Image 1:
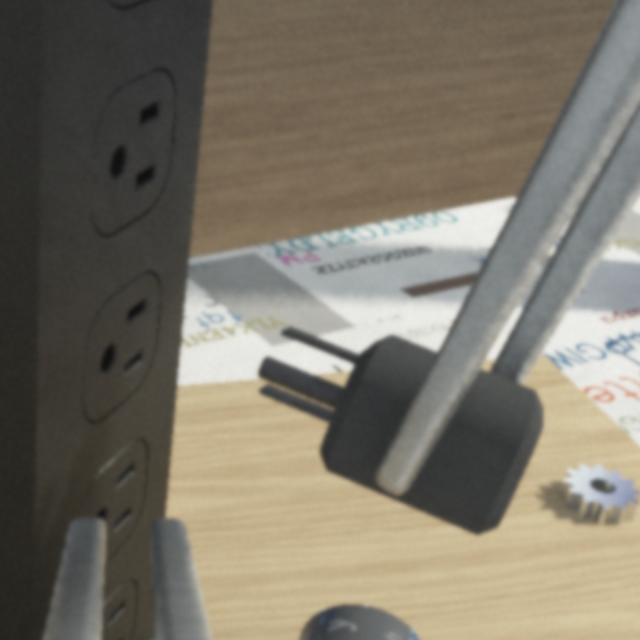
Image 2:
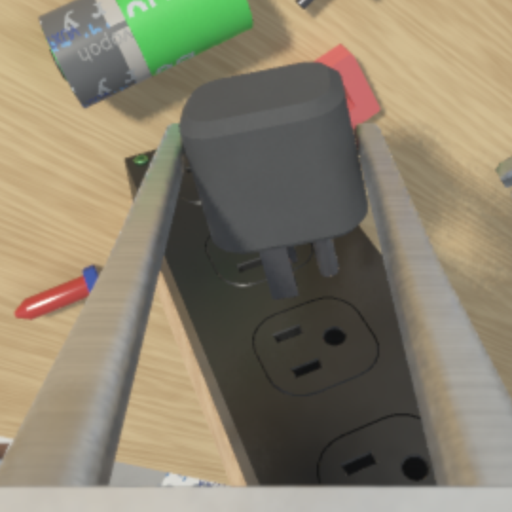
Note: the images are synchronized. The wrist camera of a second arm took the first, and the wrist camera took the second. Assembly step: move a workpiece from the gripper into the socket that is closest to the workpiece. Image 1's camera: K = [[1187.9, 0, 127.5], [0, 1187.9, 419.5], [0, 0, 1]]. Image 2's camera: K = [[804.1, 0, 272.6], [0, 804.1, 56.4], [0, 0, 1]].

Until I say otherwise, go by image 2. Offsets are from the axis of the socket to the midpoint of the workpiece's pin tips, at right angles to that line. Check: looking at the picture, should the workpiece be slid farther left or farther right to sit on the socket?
Farther right
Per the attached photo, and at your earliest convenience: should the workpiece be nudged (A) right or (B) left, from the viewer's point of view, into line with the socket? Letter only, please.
A
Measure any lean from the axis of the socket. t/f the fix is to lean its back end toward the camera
true
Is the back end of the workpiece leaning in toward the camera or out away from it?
away
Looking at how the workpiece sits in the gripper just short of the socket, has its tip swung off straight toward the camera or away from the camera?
Its tip has swung 6° toward the camera.
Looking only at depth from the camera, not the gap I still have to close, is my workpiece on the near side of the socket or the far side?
It's on the near side.
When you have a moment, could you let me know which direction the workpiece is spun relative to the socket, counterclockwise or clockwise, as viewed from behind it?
Clockwise
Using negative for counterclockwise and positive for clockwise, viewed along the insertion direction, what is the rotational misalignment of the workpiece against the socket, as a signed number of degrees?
+22°
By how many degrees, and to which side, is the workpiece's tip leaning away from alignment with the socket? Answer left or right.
8 degrees, right
